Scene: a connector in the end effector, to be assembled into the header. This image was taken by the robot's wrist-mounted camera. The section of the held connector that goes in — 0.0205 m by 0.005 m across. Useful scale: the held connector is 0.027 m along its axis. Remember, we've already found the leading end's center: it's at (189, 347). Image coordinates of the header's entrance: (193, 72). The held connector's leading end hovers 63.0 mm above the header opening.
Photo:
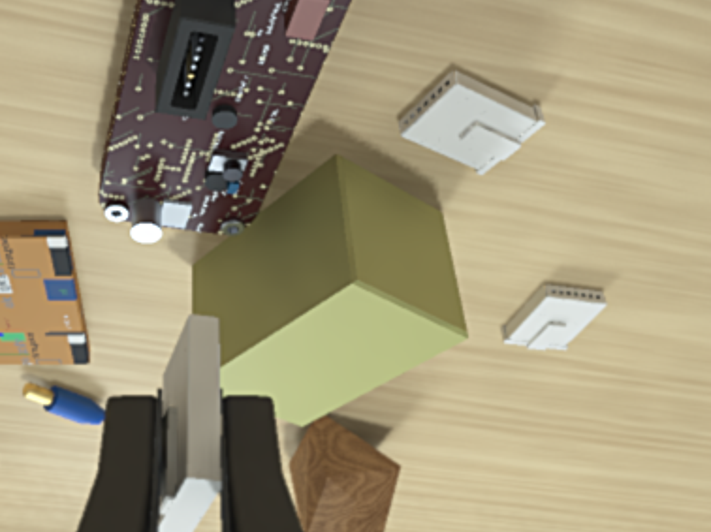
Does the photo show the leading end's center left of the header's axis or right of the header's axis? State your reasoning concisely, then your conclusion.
Leading end at (189, 347), header at (193, 72)
Gap along the axis ≈ 63.0 mm
Pushed straight in, it lands at (190, 82)
Its miss has a component of 3.1 px left
Scale that way ≈ 4.88 px/mm
Offset = 3.1 / 4.88 = 0.6 mm
Final answer: left
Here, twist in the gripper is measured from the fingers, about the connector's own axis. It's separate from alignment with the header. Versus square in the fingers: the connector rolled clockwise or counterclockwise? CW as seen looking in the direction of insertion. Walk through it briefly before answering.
Across its leading end, its midline runs from (174, 345) to (204, 349)
Square in the fingers, that would run from (174, 347) to (204, 347)
So it's rolled about 13° clockwise
Final answer: clockwise
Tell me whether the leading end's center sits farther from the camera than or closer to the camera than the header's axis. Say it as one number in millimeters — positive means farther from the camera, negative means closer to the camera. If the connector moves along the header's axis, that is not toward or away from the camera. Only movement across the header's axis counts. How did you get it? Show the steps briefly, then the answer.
Leading end at (189, 347), header at (193, 72)
Gap along the axis ≈ 63.0 mm
Pushed straight in, it lands at (190, 82)
Its miss has a component of 9.9 px farther from the camera
Scale that way ≈ 3.61 px/mm
Offset = 9.9 / 3.61 = 2.7 mm
Final answer: 2.7
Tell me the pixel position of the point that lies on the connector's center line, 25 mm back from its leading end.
(188, 493)
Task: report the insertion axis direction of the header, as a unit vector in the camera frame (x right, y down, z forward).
[0.00, -0.79, 0.62]
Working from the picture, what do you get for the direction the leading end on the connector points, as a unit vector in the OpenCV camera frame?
[0.01, -0.79, 0.62]
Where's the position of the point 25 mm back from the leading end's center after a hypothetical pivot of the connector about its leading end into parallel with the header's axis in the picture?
(189, 493)
